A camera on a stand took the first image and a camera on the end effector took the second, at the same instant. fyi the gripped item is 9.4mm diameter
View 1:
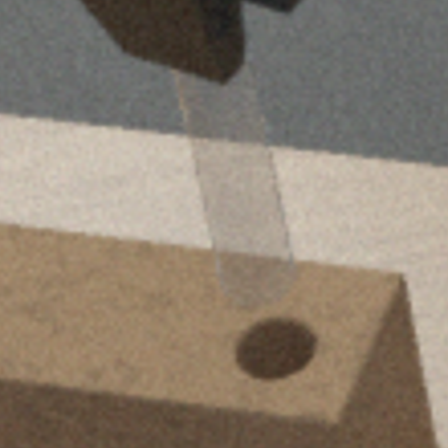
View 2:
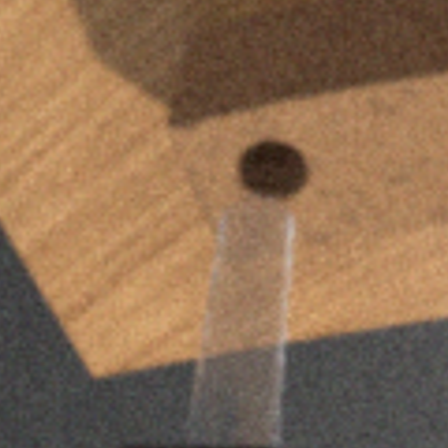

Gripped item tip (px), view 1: (259, 282)
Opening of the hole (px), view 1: (275, 348)
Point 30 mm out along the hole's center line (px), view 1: (237, 178)
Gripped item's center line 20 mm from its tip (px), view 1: (235, 170)
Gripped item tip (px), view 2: (257, 220)
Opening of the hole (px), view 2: (271, 171)
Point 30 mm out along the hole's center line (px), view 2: (263, 313)
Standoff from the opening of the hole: 14.0 mm
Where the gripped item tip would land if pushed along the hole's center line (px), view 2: (262, 161)
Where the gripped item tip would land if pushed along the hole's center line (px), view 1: (276, 360)
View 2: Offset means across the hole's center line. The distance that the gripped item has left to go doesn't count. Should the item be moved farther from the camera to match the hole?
Yes
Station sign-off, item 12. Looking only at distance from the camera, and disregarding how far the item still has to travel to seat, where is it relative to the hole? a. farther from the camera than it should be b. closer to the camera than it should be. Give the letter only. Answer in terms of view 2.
b
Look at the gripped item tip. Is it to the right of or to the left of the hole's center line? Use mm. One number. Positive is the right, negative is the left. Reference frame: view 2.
-1.5
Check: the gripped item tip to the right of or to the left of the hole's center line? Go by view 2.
Left
